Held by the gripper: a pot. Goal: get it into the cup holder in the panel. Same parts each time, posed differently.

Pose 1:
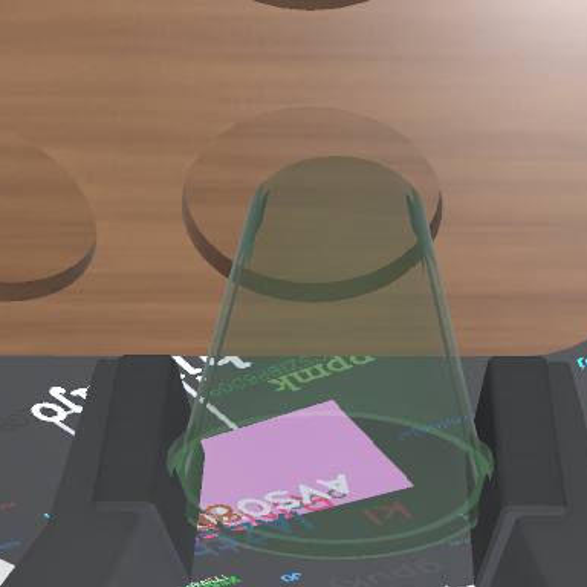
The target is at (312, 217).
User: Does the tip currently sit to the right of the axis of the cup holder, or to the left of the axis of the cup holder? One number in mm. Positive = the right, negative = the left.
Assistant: +3.7
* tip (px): (336, 225)

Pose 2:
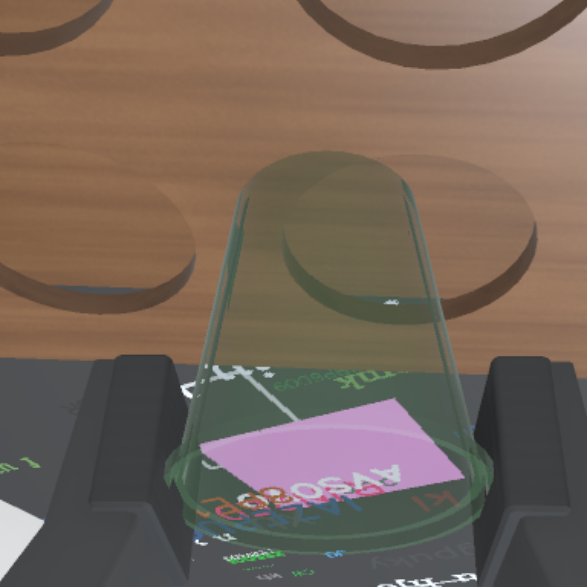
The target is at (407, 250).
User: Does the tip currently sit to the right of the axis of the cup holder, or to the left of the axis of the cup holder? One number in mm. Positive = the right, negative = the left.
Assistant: -12.6
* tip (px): (326, 218)

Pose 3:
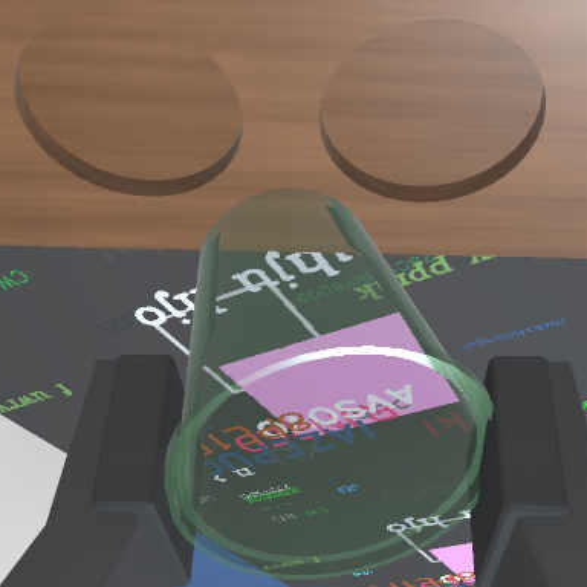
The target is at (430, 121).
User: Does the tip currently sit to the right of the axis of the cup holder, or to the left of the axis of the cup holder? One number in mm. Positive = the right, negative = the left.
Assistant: -24.4
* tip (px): (285, 265)

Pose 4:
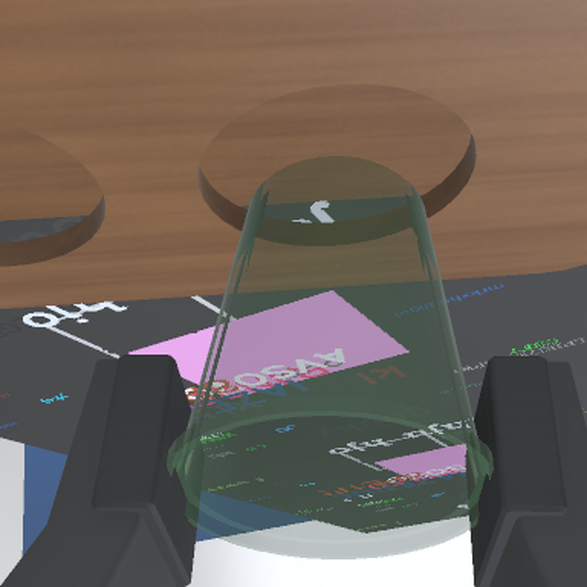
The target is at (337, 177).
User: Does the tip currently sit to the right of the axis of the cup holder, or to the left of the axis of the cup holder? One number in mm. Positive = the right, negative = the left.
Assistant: -0.9
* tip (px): (336, 225)

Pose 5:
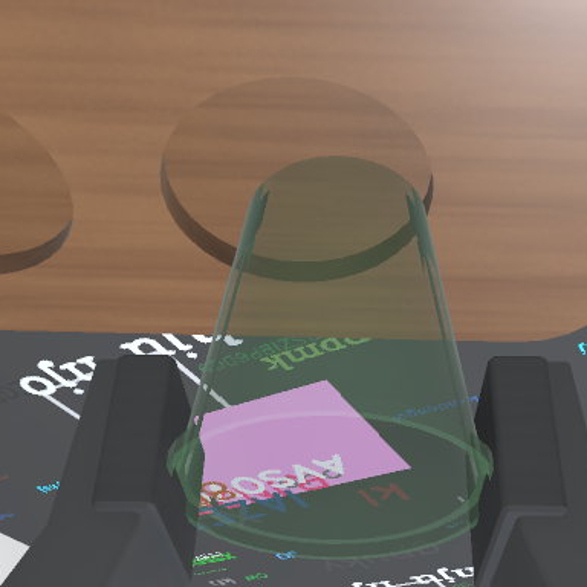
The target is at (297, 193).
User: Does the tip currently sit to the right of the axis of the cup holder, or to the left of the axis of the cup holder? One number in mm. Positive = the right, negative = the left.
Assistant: +6.1
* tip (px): (336, 225)

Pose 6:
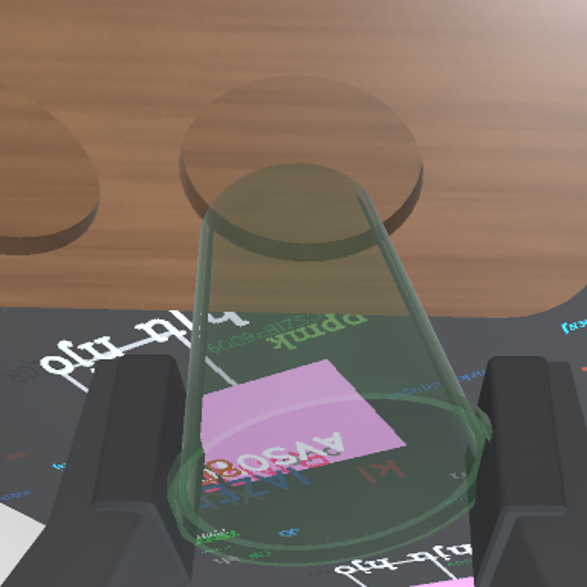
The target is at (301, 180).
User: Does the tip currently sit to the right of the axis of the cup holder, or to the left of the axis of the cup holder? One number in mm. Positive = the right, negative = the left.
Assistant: -1.3
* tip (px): (289, 235)

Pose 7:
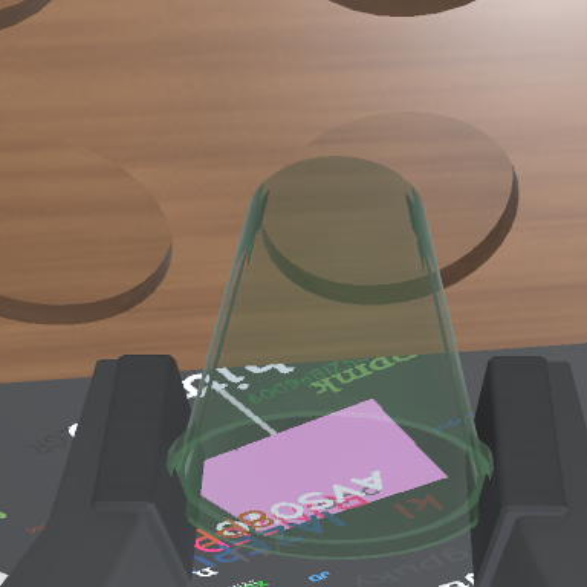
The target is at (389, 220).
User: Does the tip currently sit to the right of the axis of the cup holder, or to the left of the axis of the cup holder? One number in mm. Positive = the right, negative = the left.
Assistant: -8.1
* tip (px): (336, 225)

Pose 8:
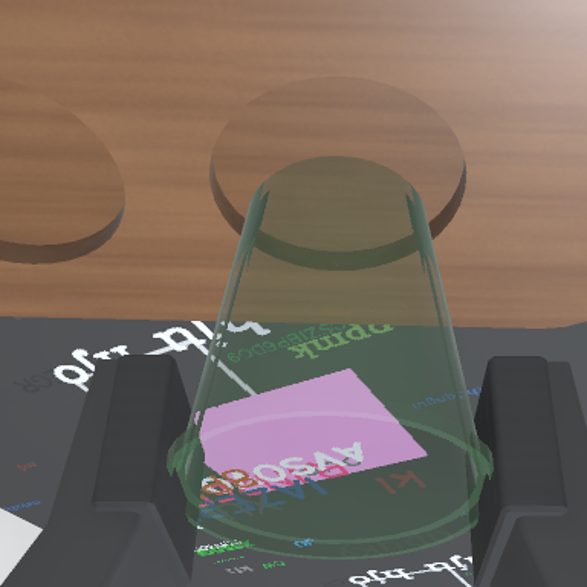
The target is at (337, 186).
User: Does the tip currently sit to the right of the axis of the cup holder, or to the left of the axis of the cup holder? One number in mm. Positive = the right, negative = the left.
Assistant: 0.0
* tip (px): (336, 225)
